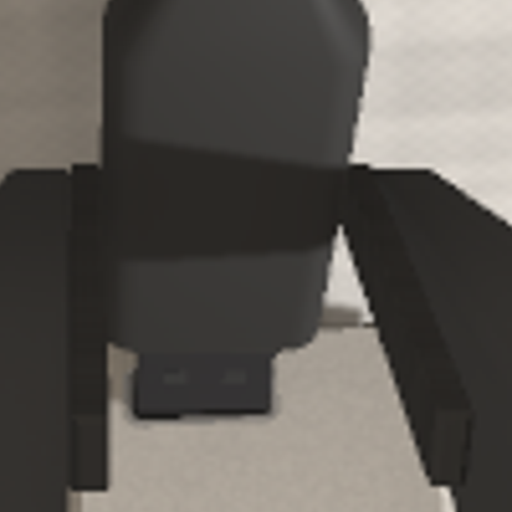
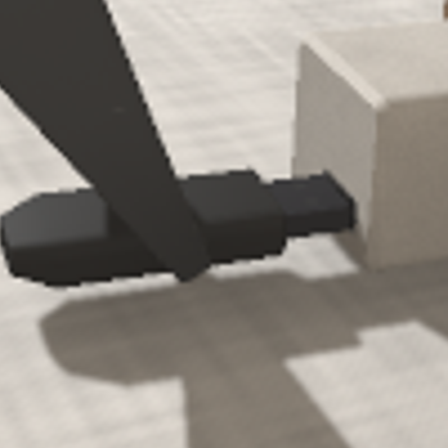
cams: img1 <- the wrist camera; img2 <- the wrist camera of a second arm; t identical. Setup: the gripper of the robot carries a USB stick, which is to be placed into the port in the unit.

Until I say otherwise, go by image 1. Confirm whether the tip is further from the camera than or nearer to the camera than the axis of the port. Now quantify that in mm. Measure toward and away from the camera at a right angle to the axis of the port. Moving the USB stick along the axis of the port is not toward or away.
0.0 mm
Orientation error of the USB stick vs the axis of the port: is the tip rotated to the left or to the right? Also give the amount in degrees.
2° left
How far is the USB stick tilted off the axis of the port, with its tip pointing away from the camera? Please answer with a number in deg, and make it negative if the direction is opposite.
0
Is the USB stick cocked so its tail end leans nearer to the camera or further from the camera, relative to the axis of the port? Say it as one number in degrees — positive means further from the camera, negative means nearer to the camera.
0
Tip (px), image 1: [200, 391]
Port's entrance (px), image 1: [200, 393]
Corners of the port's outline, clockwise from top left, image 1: [130, 372], [267, 367], [272, 414], [132, 420]
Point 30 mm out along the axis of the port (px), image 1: [210, 185]
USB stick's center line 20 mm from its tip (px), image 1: [214, 259]
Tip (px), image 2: [338, 201]
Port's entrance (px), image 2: [339, 201]
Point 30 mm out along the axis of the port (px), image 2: [161, 227]
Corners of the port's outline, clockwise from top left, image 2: [325, 170], [356, 204], [354, 233], [323, 198]
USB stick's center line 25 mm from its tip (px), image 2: [189, 221]
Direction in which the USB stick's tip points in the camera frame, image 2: [0.91, -0.09, 0.40]
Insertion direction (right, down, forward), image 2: [0.90, -0.10, 0.43]
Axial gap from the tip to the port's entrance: 0.4 mm
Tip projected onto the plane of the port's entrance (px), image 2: [339, 201]
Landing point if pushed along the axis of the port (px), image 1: [200, 393]
